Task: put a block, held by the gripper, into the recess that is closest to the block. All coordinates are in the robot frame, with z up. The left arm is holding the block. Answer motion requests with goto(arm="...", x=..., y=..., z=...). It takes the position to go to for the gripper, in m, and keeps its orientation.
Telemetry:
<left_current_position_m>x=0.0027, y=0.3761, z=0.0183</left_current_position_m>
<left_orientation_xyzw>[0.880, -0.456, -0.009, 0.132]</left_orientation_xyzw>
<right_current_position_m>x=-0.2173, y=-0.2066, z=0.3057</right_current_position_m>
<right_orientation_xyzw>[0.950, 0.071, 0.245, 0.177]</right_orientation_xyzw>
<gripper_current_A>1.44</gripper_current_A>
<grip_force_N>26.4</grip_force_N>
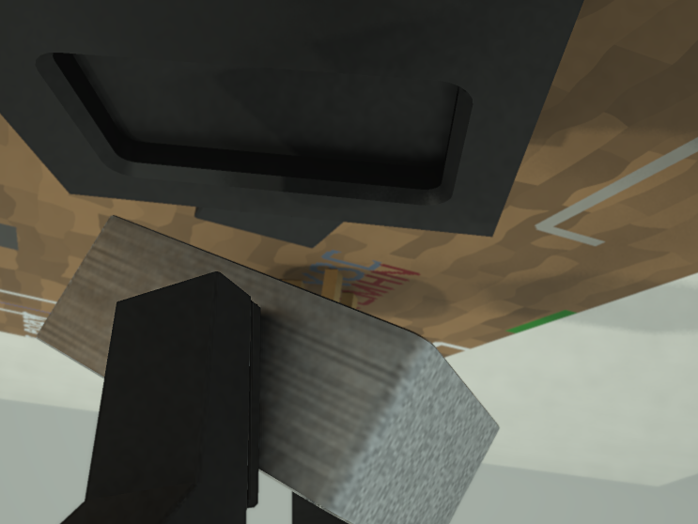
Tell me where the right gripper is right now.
x=-0.2173, y=-0.2066, z=0.3057
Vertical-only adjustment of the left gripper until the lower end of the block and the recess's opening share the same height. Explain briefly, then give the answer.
Now at x=0.0027, y=0.3761, z=0.0183
Move by x=0.0000, y=0.0000, z=-0.0289
x: 0.0027 + 0.0000 = 0.0027
y: 0.3761 + 0.0000 = 0.3761
z: 0.0183 - 0.0289 = -0.0106
=> goto(arm="left", x=0.0027, y=0.3761, z=-0.0106)
